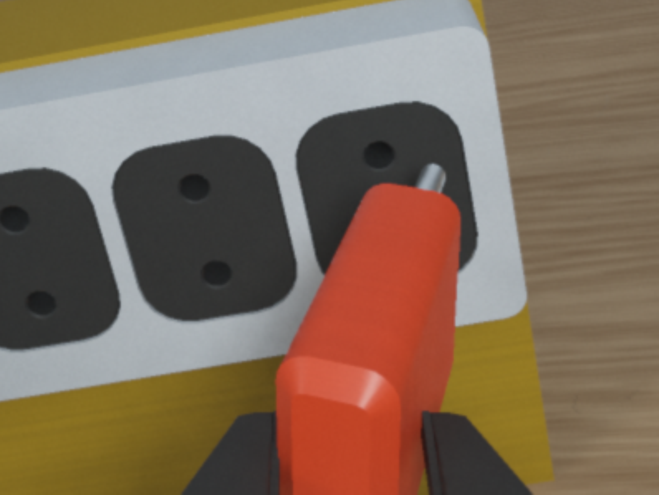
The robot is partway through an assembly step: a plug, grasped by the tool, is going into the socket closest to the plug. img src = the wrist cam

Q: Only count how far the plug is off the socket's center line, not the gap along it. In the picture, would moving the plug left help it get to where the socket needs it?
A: Yes

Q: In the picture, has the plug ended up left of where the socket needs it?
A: No

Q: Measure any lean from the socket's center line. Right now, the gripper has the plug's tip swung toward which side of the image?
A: Right

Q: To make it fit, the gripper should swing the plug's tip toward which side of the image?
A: Left

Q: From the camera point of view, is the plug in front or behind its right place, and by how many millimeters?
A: In front, 1 mm

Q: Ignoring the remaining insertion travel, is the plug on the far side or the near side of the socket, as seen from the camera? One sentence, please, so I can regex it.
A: It is on the near side.

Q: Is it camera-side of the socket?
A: Yes.

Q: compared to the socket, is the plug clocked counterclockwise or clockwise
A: clockwise

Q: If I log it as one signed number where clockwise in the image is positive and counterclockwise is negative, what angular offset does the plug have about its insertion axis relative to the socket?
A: 11°
